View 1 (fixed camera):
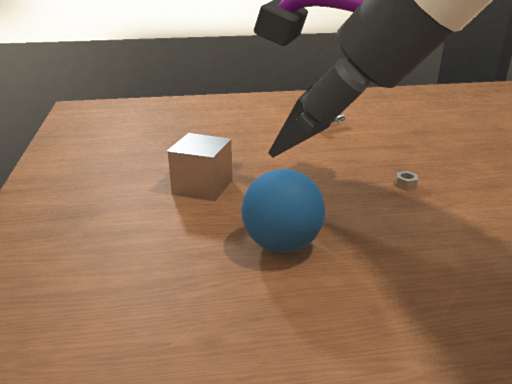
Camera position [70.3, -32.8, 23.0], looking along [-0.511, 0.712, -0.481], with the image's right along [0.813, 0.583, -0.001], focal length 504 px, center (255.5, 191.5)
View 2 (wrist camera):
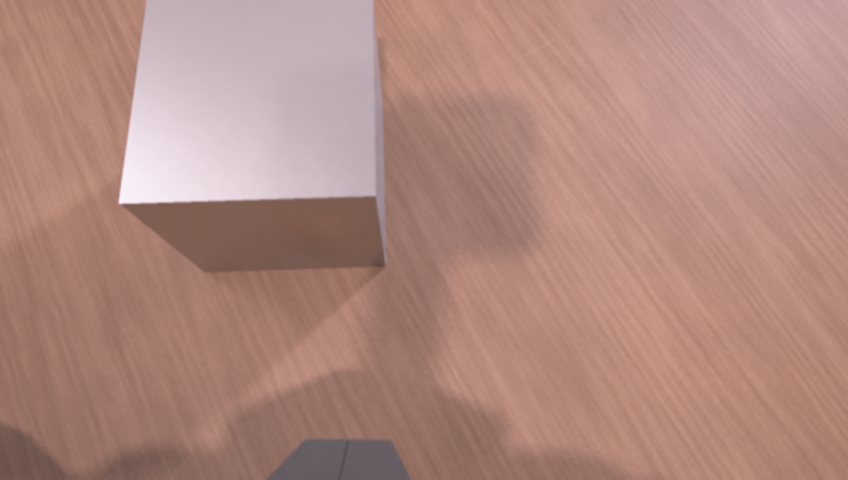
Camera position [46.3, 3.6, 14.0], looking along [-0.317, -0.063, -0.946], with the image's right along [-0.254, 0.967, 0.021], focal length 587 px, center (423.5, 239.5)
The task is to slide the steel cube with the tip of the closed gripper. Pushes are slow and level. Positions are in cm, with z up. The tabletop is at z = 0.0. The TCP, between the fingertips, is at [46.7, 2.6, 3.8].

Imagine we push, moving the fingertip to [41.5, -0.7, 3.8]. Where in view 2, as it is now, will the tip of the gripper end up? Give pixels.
[262, 129]

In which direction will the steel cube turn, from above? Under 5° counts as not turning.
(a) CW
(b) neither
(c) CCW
b
